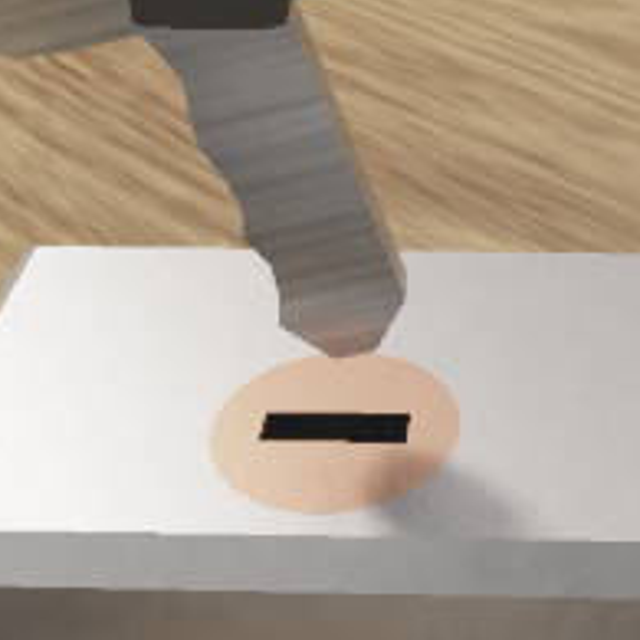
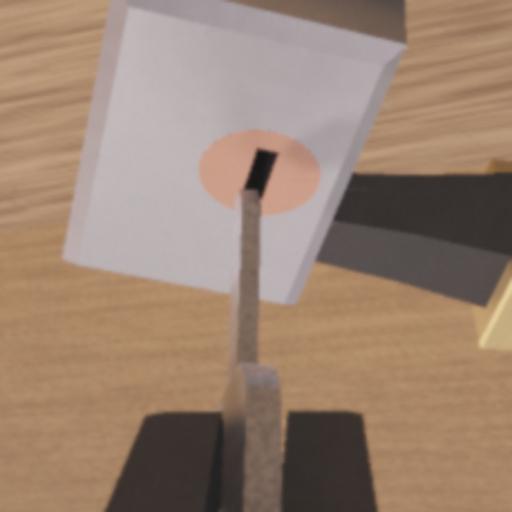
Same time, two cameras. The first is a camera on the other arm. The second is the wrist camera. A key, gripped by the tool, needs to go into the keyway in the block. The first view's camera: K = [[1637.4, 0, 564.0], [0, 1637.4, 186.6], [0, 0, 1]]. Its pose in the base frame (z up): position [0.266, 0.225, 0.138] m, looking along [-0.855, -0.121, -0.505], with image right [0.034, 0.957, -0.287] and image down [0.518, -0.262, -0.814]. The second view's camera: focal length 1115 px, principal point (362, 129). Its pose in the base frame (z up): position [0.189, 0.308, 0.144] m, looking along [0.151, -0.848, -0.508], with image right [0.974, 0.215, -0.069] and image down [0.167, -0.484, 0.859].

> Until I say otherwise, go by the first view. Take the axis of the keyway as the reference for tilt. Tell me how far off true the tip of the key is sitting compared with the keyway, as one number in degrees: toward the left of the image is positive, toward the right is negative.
-15°
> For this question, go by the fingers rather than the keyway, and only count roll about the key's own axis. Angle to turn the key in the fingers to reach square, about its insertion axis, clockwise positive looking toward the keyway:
-16°
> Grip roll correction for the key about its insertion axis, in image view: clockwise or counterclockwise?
counterclockwise
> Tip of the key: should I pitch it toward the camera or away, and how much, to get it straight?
Toward, 3°
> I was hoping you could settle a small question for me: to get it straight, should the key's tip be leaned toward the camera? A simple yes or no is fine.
Yes
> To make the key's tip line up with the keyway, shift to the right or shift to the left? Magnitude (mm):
2 mm left
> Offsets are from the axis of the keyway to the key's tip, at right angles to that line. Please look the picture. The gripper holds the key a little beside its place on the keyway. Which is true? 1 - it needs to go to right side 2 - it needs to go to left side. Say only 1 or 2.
2
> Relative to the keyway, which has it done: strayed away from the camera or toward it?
away
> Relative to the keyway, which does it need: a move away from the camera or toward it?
toward
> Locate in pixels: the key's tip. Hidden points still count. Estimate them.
(356, 342)
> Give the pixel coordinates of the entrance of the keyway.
(335, 427)
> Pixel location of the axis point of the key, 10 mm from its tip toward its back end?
(292, 198)
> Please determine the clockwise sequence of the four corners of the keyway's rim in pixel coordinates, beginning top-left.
(266, 411), (411, 414), (406, 443), (258, 441)
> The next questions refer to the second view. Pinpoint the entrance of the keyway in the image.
(259, 174)
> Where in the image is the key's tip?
(246, 194)
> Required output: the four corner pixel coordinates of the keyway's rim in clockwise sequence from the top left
(256, 147), (279, 152), (262, 199), (240, 195)
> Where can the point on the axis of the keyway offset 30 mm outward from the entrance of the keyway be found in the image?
(235, 411)
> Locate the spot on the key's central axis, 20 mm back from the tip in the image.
(241, 377)
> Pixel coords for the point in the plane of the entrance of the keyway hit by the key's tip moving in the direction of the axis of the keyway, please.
(249, 163)
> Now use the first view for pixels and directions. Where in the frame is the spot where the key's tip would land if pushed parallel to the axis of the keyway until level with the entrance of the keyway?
(363, 411)
